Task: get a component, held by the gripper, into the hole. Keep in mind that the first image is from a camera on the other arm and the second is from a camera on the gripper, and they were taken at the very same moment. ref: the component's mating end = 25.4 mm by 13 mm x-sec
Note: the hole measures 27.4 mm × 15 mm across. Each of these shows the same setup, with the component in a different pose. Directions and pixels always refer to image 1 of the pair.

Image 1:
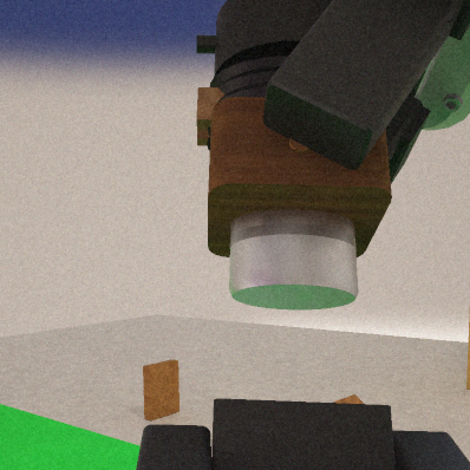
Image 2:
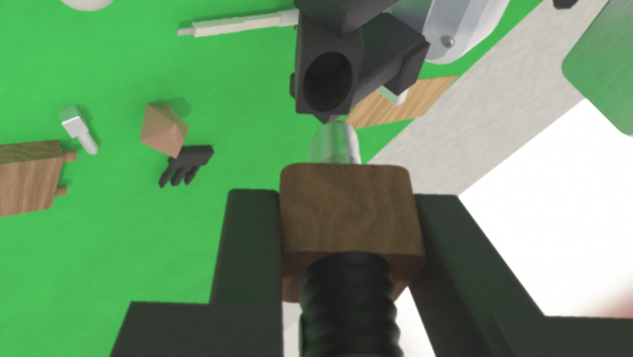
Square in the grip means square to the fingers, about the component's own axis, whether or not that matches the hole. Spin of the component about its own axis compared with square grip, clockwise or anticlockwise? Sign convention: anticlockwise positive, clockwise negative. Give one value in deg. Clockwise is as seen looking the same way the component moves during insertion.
0
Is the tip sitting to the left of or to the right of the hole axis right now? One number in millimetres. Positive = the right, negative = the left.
0
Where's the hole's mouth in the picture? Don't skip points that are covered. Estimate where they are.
[295, 413]
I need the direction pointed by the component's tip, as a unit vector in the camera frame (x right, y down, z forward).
[-0.05, 0.93, -0.37]

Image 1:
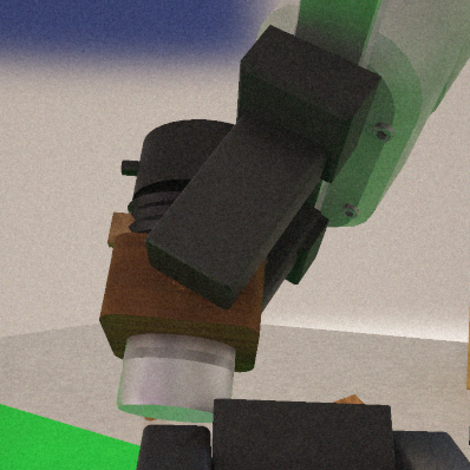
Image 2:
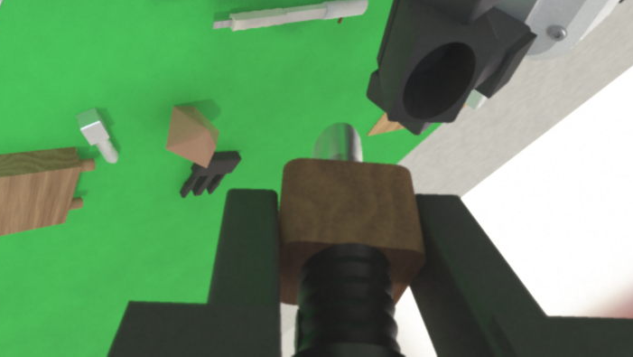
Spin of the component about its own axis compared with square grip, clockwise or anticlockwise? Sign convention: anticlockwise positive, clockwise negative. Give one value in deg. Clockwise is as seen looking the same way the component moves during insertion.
-1
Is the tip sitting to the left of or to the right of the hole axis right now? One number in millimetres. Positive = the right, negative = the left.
-25
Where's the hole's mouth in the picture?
[295, 413]
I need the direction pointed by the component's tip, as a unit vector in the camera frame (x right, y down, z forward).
[-0.12, 0.91, -0.40]

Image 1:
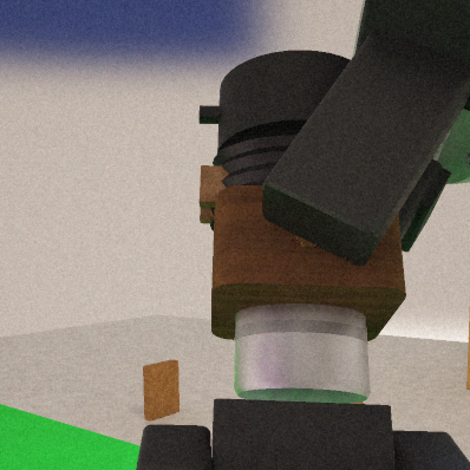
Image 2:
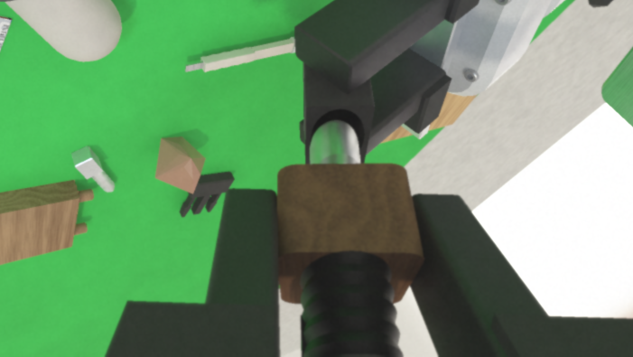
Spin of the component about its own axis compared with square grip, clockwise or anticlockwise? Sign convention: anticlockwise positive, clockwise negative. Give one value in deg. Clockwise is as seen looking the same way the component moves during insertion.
4
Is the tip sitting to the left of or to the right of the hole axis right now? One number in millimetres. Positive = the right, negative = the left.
1
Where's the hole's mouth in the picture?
[295, 413]
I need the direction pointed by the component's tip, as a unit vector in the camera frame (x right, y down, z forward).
[-0.05, 0.93, -0.37]

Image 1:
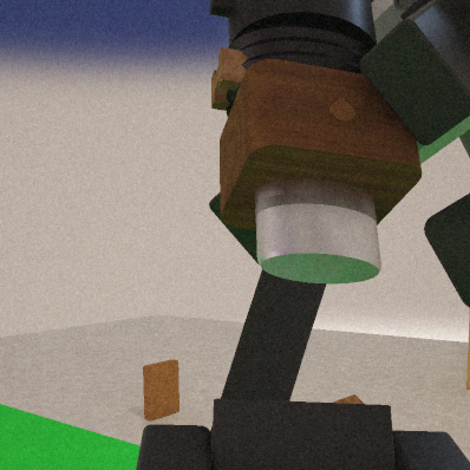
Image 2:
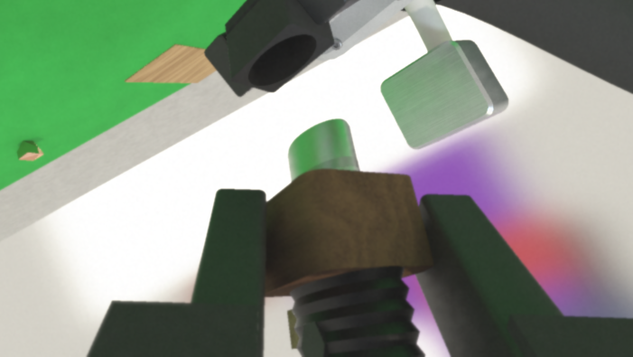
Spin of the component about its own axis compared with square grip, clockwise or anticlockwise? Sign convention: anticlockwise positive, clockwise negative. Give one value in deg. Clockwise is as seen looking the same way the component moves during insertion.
-24
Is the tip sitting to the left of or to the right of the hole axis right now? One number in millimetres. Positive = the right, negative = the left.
5
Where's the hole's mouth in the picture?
[295, 413]
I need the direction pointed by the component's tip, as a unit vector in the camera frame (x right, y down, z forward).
[-0.01, 0.93, -0.37]

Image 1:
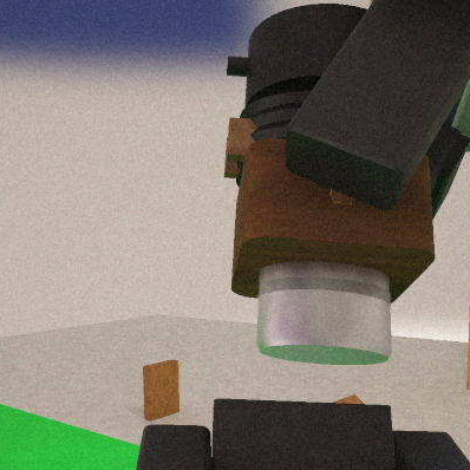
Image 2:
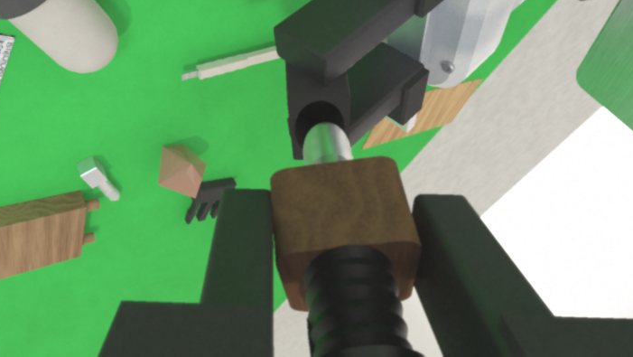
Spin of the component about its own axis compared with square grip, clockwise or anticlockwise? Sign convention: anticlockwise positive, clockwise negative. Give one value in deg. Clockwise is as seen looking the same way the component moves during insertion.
10
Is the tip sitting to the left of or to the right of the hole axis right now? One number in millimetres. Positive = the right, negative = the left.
5
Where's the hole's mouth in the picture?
[295, 413]
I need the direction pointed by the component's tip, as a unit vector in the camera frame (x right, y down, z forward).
[-0.08, 0.94, -0.32]
